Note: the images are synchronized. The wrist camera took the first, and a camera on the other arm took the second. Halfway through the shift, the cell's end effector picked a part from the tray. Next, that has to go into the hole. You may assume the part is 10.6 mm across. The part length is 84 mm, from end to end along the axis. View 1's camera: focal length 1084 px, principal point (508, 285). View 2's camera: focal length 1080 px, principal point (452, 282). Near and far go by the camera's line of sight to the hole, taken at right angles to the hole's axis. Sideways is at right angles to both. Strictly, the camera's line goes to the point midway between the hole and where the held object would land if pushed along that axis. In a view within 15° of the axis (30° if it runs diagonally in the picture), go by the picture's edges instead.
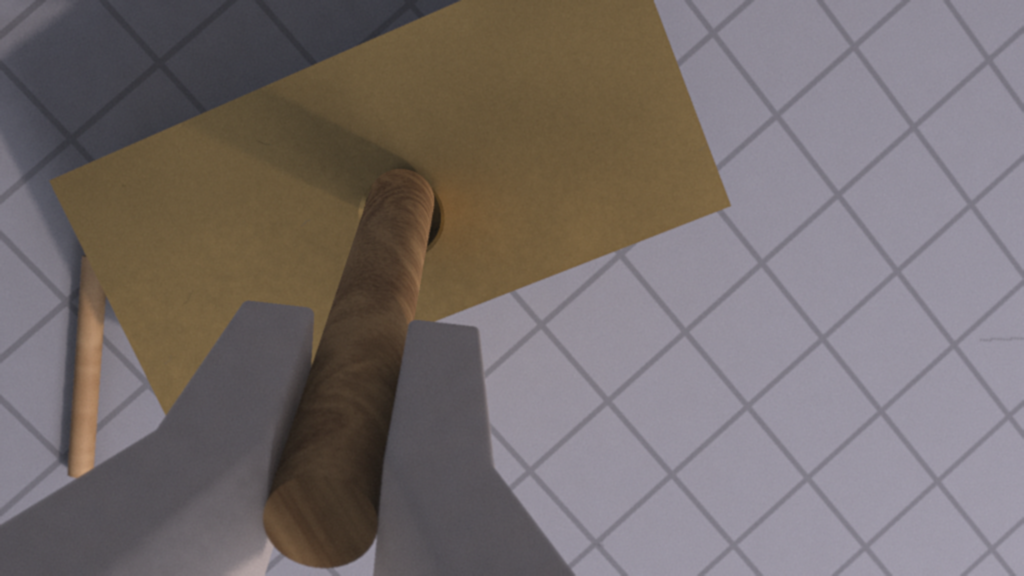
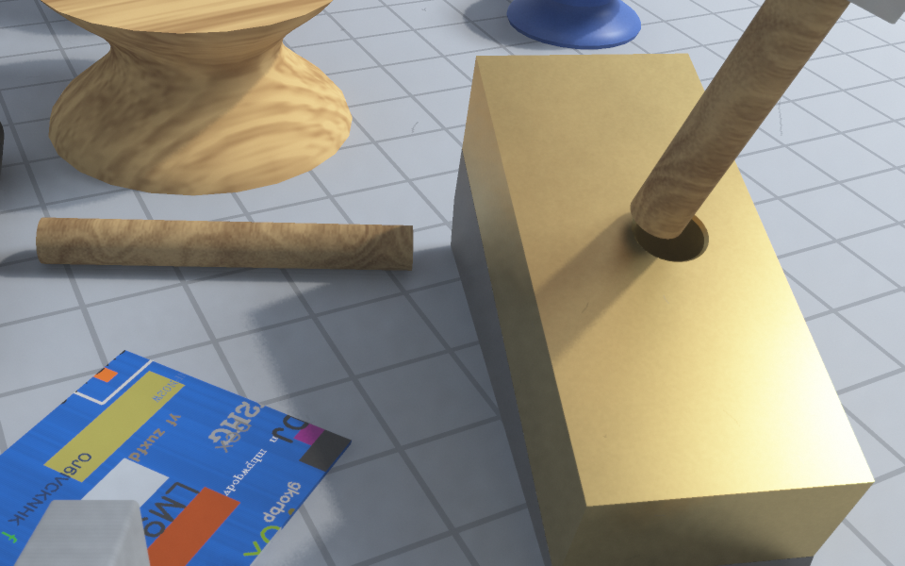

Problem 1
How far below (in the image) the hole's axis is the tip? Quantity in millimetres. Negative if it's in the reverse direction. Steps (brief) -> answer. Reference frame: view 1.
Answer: Tip at (401, 199), hole at (401, 217)
Gap along the axis ≈ 2.5 mm
Pushed straight in, it lands at (404, 197)
Its miss has a component of 19.4 px up in the image
Scale that way ≈ 6.01 px/mm
Offset = 19.4 / 6.01 = 3.2 mm
Answer: -3.2
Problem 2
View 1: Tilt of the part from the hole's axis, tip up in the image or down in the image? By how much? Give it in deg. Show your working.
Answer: Tip at (401, 199)
50 mm back along its center line: (364, 346)
If it were straight, that would be at (329, 261)
The difference has a component of 87.3 px down in the image
At about 8.16 px/mm, that's 87.3 / 8.16 = 10.7 mm
Its back end leans asin(10.7 / 50) = 12° that way, so its tip points up in the image
Answer: up, 12 degrees
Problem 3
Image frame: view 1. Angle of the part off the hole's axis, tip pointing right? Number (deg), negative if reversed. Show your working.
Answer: Tip at (401, 199)
50 mm back along its center line: (364, 346)
If it were straight, that would be at (329, 261)
The difference has a component of 29.8 px right
At about 8.28 px/mm, that's 29.8 / 8.28 = 3.6 mm
Its back end leans asin(3.6 / 50) = 4° that way, so its tip points left
Answer: -4
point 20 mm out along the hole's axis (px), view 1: (378, 238)
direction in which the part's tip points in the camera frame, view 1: [0.00, -0.42, 0.91]
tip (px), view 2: (656, 216)
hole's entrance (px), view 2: (670, 232)
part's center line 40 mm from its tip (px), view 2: (775, 46)
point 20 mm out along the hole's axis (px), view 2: (700, 152)
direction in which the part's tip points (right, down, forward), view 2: [-0.32, 0.61, 0.72]
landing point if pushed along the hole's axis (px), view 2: (653, 225)
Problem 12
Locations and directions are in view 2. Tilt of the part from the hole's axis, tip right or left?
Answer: left
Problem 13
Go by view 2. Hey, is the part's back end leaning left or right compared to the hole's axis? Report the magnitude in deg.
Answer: right, 12 degrees
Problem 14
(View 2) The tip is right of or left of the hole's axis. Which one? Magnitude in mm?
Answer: left, 3.3 mm
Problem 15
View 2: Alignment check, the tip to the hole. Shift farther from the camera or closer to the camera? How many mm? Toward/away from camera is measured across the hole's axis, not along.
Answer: closer, 0.1 mm
